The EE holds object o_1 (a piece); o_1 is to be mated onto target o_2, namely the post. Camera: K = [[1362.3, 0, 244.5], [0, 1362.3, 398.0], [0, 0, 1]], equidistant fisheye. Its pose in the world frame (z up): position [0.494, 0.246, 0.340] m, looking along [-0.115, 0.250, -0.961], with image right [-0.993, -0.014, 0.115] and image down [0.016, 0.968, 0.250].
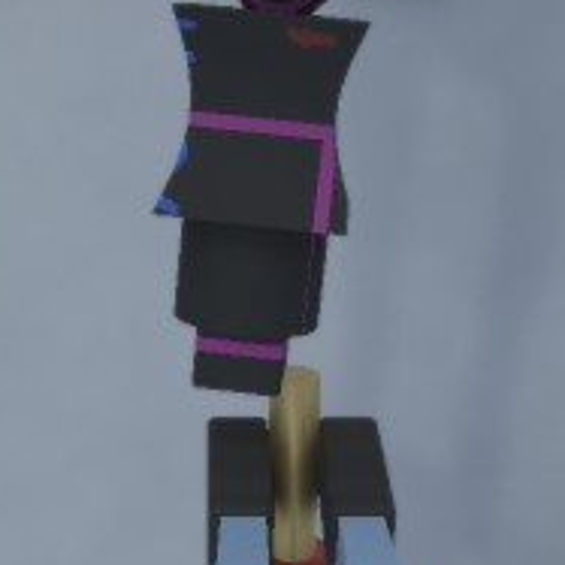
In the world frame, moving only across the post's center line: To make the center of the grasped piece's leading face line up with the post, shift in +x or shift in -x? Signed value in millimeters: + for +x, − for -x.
-9.2
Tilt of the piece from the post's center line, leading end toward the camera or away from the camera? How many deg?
3° away
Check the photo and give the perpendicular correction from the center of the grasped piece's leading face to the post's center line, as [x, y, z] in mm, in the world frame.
[-9.2, 0.1, -8.8]
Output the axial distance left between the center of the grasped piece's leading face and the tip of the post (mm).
2.1
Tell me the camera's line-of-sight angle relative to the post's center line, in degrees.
77
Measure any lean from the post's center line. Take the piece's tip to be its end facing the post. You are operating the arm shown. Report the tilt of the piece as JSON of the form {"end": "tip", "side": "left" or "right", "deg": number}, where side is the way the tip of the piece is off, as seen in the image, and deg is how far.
{"end": "tip", "side": "left", "deg": 5}
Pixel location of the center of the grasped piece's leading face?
[240, 375]
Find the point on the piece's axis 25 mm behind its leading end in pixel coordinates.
[258, 202]
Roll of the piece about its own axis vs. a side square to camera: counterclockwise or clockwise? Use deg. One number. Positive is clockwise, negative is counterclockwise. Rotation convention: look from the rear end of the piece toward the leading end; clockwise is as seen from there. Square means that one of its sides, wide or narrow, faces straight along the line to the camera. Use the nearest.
3
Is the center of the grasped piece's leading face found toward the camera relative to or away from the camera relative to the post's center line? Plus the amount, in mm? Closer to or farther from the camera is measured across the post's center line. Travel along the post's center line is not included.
9.9 mm toward
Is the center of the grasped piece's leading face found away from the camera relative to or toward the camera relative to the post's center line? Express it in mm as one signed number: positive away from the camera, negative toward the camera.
-9.9
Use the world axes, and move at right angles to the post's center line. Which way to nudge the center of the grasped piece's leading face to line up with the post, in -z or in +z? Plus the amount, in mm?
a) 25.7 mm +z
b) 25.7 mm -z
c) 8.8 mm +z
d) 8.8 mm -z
d
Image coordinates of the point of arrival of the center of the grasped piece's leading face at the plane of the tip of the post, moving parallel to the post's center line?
[240, 389]
